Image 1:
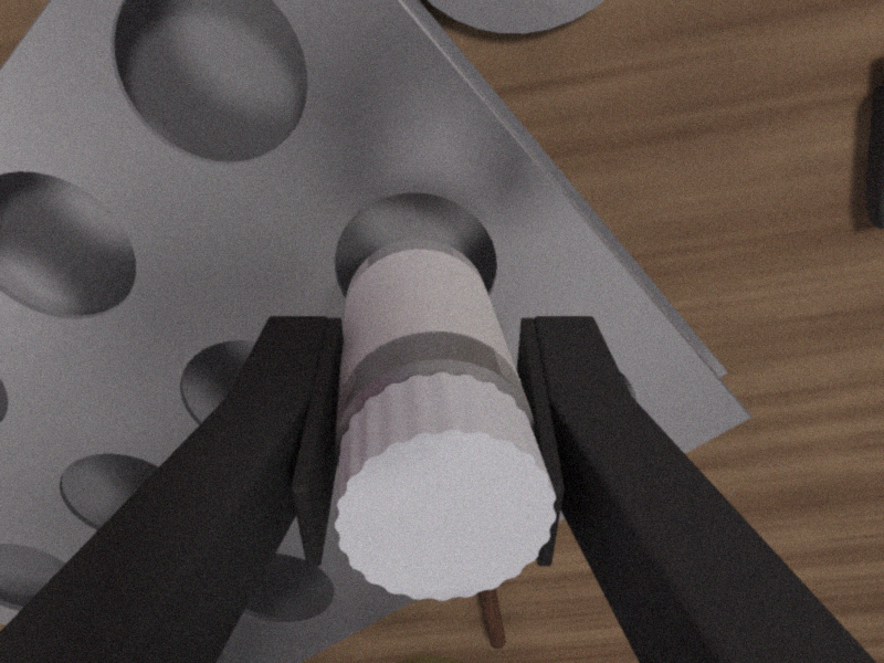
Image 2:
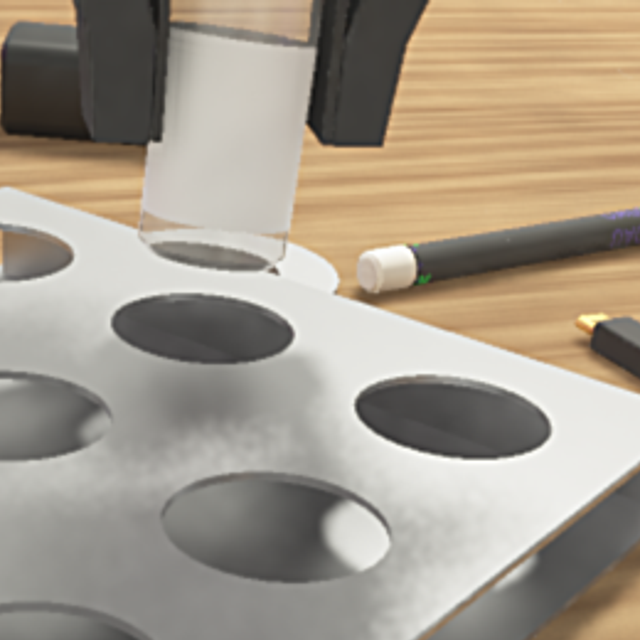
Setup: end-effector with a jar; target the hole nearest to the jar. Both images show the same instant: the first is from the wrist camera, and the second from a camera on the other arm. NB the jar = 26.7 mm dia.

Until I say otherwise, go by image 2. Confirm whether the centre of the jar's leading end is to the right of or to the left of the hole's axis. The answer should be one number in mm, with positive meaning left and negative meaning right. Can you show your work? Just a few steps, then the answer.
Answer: Leading end at [210, 256], hole at [203, 327]
Gap along the axis ≈ 13.5 mm
Pushed straight in, it lands at [205, 326]
Its miss has a component of 2.2 px right
Scale that way ≈ 5.44 px/mm
Offset = 2.2 / 5.44 = 0.4 mm
Final answer: -0.4

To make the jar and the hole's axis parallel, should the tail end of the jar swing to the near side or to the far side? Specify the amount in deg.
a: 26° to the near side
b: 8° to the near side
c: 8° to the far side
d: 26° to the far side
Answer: b

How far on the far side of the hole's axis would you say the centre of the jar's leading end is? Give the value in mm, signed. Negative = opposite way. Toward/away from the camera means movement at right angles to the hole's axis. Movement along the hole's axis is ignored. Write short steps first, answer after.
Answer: Image 2: leading end at [210, 256], hole at [203, 327]
Image 1: leading end at [416, 301], hole at [415, 268]
Let g be the gap along the axis, d the offset away from image 2's camera, and s the offset to the right in image 2
s ≈ 0.4 mm
In image 2 it looks 12.7 mm out along the axis: 0.93 g + 0.38 d = 12.7
In image 1 it looks 6.3 mm out along the axis: 0.49 g - 0.86 d + 0.13 s = 6.3
Solving: g = 13.5 mm, d = 0.4 mm
Final answer: 0.4

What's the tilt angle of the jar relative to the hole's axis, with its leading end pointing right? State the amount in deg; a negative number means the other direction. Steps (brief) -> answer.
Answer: Leading end at [210, 256]
30 mm back along its center line: [233, 85]
If it were straight, that would be at [222, 89]
The difference has a component of 10.6 px right
At about 5.8 px/mm, that's 10.6 / 5.8 = 1.8 mm
Its tail end leans asin(1.8 / 30) = 3° that way, so its leading end points left
Final answer: -3

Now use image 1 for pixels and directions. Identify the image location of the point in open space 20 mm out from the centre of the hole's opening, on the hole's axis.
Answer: [412, 322]

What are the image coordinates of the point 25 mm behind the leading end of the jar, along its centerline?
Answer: [425, 366]

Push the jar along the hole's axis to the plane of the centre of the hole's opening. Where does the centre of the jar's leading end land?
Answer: [418, 267]

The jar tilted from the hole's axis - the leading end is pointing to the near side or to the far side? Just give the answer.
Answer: far side

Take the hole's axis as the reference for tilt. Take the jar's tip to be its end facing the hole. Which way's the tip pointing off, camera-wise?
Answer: Away from the camera.

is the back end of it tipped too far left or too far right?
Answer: right
